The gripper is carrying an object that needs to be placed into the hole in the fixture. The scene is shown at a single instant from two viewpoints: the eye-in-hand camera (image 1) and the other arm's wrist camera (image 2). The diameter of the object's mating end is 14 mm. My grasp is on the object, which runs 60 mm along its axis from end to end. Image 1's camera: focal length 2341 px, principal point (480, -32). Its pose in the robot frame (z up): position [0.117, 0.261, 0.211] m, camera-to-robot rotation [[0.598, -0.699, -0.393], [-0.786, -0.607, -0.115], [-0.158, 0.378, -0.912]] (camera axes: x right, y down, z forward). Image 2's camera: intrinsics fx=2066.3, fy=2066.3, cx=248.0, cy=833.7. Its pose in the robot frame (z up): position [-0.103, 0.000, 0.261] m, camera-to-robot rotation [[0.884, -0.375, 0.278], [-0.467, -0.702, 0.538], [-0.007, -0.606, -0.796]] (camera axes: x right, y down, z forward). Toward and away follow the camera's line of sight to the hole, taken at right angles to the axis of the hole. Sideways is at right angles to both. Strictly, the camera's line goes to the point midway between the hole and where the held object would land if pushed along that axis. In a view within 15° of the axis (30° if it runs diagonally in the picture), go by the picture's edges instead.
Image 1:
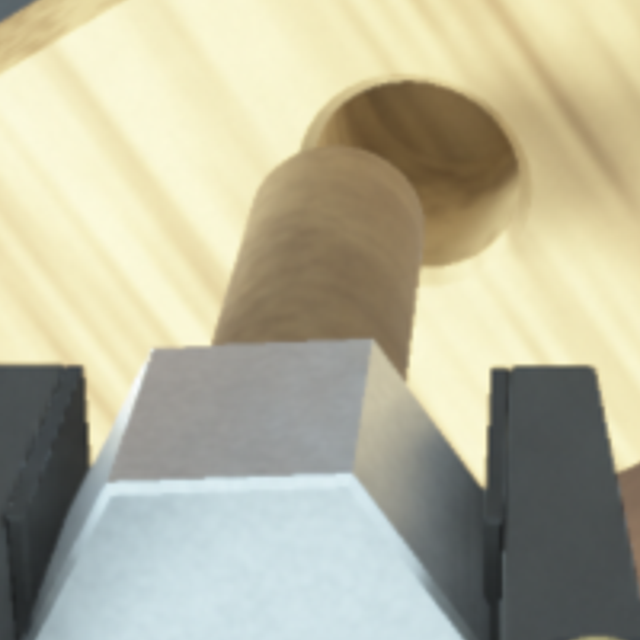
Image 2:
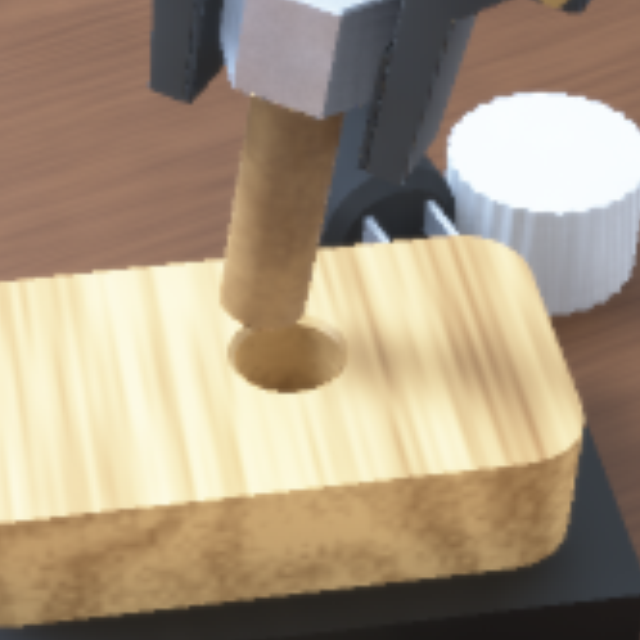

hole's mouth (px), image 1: (414, 182)
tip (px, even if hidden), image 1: (339, 216)
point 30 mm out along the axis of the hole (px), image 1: (336, 376)
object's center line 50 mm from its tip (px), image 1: (268, 563)
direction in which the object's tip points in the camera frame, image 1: [0.03, -0.32, 0.95]
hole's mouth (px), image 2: (288, 352)
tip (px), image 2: (260, 311)
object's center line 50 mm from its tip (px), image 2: (311, 26)
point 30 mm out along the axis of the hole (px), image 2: (289, 194)
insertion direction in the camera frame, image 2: [0.01, 0.61, 0.80]
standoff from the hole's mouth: 6.7 mm
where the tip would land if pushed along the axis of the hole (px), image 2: (260, 344)
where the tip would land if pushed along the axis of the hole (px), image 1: (356, 178)
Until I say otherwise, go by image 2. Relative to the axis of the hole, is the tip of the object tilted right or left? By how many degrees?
left, 8.4 degrees
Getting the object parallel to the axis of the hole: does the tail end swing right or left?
left
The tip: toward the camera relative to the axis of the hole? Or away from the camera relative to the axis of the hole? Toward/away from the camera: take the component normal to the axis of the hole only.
away
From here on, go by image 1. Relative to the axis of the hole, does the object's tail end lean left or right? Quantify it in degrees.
right, 5.5 degrees
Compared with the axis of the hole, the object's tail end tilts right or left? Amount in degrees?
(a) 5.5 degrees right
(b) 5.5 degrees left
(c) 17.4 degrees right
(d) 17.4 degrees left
a
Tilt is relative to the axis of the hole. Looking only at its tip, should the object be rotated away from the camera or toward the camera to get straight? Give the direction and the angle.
Toward the camera, 6.5°
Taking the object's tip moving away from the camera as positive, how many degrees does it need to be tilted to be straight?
-6.5°
